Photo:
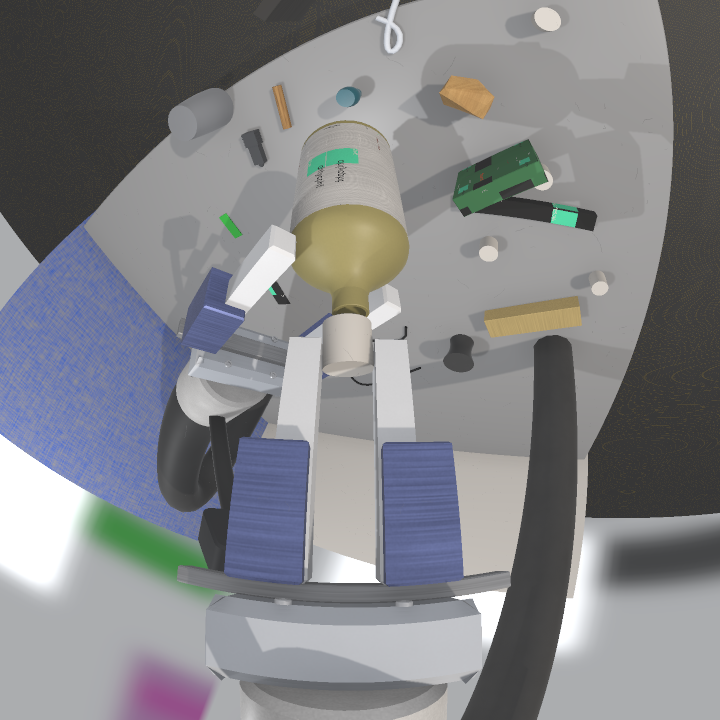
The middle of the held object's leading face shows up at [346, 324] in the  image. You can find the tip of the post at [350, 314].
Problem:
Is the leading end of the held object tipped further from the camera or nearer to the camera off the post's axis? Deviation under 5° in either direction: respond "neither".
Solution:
neither
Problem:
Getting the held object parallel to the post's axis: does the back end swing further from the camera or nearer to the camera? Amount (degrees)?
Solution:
nearer, 3°
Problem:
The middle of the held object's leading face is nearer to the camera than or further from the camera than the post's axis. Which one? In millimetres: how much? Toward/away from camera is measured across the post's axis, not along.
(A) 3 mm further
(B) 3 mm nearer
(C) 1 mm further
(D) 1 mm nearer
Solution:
A
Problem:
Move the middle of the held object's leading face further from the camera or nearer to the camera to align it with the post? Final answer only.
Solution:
nearer
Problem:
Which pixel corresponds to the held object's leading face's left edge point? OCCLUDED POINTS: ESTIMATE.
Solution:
[322, 325]
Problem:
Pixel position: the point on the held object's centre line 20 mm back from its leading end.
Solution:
[348, 366]
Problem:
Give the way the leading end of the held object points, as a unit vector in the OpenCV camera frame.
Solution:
[-0.05, -0.94, 0.33]
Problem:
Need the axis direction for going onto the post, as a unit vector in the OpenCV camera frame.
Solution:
[-0.04, -0.93, 0.37]
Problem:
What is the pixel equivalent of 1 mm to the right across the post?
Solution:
2.3
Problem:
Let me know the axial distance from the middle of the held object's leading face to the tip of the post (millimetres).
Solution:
3 mm
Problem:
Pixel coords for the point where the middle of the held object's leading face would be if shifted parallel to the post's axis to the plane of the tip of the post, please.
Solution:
[346, 318]
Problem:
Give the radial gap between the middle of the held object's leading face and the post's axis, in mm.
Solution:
4 mm
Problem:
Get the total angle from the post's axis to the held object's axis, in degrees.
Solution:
3°
